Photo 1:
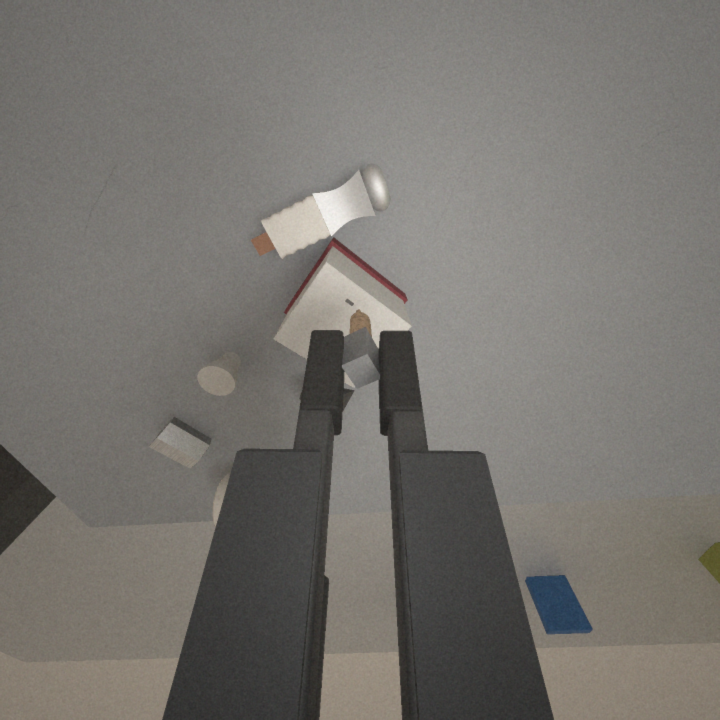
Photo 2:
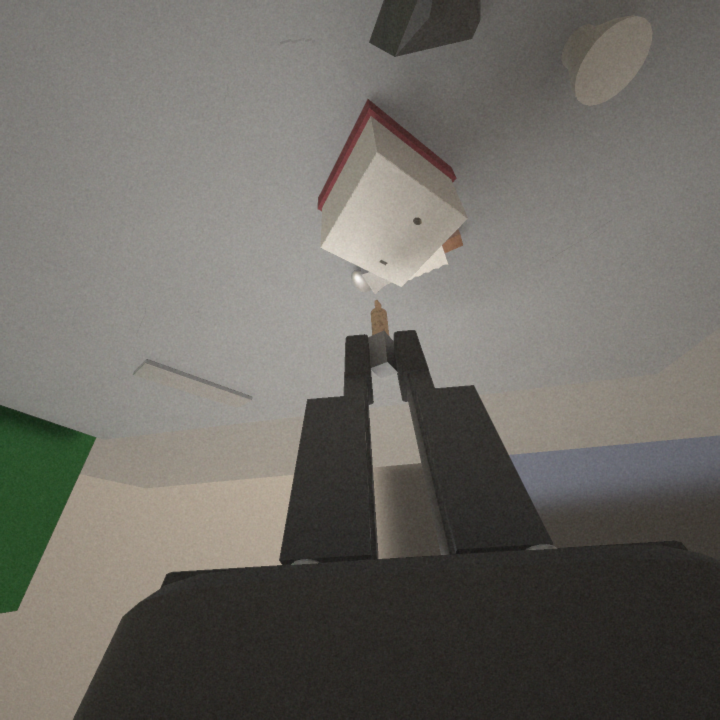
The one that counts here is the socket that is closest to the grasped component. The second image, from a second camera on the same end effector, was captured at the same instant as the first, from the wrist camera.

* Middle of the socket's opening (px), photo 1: (349, 302)
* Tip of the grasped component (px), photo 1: (360, 313)
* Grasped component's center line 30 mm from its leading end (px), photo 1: (361, 355)
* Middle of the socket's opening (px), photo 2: (383, 262)
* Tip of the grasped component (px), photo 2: (377, 302)
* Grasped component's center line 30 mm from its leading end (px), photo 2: (382, 353)
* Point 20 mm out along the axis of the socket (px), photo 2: (387, 290)
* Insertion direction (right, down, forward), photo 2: [-0.05, -0.83, 0.55]
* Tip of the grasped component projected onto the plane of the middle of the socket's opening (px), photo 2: (374, 270)
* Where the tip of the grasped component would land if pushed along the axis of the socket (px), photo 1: (360, 293)

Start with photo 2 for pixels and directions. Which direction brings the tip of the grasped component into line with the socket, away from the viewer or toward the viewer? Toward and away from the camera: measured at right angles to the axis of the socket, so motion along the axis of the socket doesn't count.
Toward

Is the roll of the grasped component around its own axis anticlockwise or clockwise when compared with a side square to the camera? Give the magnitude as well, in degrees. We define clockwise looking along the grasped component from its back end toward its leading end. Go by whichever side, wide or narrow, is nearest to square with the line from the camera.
Hard to tell from this view: probably between 3° clockwise and 35° anticlockwise. I'd look again from closer, or from another side.

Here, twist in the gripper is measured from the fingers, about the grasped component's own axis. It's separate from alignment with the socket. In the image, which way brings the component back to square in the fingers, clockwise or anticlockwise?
clockwise

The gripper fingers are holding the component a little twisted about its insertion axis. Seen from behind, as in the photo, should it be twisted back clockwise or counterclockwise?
Clockwise

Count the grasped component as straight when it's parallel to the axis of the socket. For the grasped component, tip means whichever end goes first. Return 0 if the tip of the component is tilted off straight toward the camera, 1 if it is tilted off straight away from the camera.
1

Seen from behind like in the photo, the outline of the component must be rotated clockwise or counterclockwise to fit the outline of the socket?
counterclockwise

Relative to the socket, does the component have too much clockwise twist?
Yes.

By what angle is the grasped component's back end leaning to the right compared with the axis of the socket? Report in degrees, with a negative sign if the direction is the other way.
-1

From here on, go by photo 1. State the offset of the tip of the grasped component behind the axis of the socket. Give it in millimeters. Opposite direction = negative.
-4

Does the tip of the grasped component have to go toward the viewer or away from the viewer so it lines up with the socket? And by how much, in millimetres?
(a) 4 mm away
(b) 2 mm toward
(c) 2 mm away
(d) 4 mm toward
a

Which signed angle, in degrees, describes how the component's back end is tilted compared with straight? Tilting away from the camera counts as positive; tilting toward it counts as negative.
+2°

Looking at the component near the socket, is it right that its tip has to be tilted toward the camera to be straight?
No
